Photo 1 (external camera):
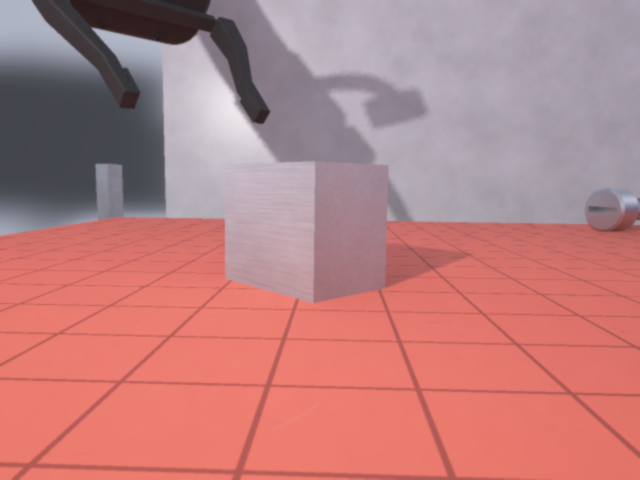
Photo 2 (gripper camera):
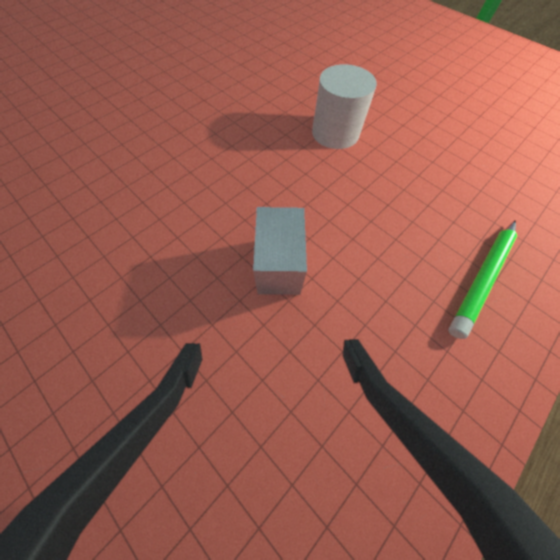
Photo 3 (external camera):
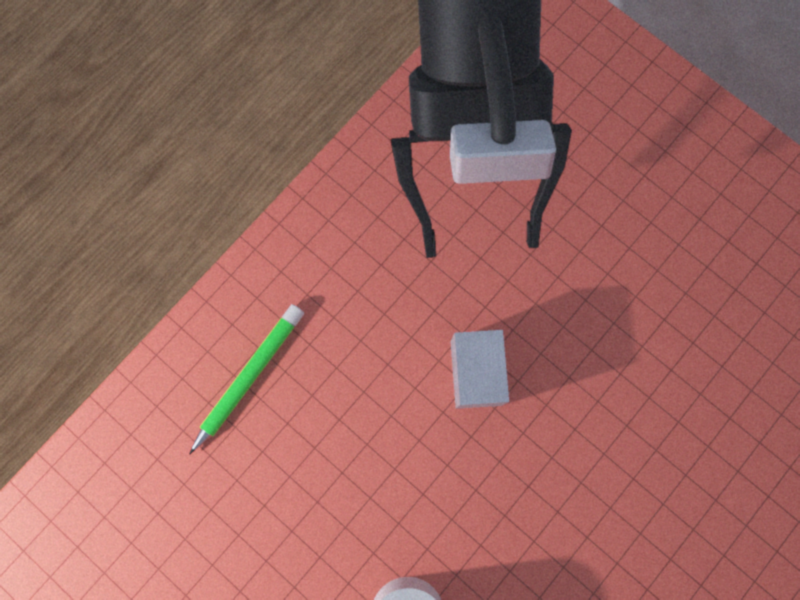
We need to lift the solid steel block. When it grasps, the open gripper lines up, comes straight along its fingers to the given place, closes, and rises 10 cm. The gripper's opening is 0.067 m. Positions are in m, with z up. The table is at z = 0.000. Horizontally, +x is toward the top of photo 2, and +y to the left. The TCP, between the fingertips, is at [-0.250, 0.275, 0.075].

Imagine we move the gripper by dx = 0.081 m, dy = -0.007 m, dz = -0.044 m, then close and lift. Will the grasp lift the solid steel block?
Yes.
